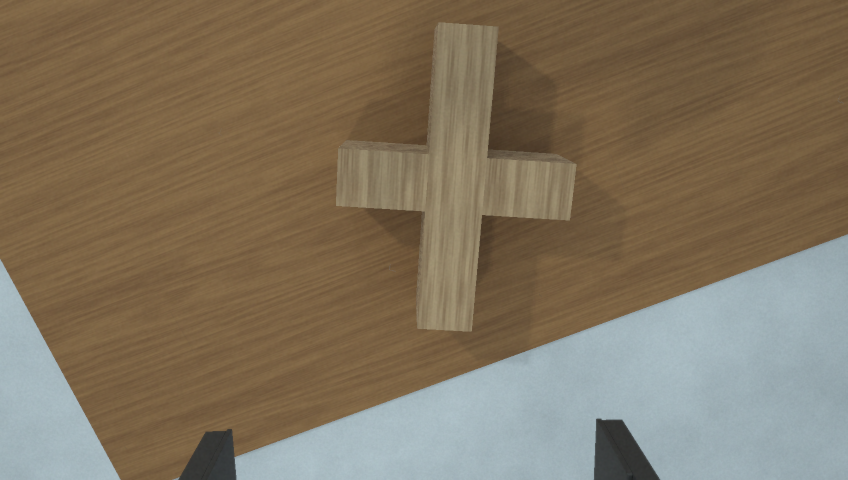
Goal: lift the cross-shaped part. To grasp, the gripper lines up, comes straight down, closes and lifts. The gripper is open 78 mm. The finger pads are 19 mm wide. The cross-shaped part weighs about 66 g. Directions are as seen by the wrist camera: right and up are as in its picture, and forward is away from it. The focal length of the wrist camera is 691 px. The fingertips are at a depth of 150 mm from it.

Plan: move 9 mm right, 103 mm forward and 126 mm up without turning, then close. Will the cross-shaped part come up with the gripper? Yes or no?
Yes
